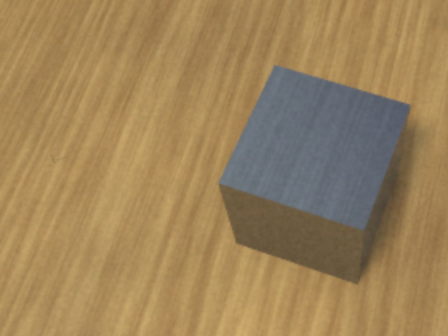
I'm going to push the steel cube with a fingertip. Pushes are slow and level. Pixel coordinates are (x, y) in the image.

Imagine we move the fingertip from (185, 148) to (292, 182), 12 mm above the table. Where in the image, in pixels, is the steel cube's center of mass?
(317, 178)

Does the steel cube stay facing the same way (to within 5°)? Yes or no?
Yes
